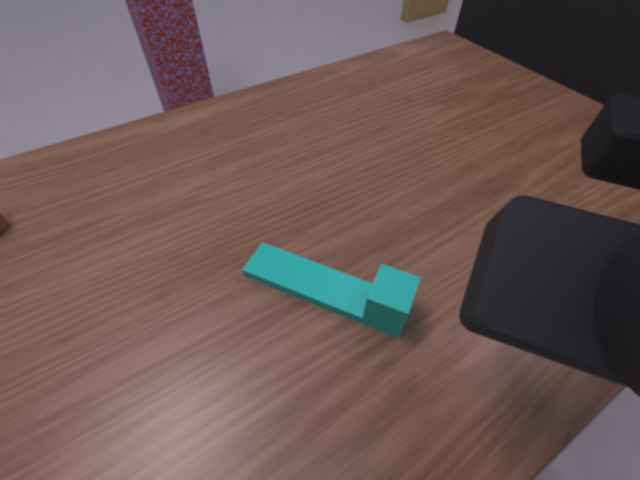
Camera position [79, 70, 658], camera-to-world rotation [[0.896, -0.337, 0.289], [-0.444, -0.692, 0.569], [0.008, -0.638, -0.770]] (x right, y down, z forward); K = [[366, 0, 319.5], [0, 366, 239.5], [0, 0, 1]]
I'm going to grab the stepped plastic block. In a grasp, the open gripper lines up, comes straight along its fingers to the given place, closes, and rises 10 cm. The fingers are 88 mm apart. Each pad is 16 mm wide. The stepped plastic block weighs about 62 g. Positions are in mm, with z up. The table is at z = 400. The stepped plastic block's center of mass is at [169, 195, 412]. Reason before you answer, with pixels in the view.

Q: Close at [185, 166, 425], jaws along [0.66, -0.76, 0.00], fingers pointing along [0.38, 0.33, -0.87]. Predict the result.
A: Open fingertips: [332, 284] and [451, 326]
Their height above the table: 25 mm
Way in: clear.
The fingers overlap it by 16 mm from their tips.
Width at the pads: 29 mm
Once gripped, the pads press on it head-on.
Weight: about 62 g
Center of mass: [349, 291]
The pads can hold that.
Answer: It's held firmly, and lifts cleanly.
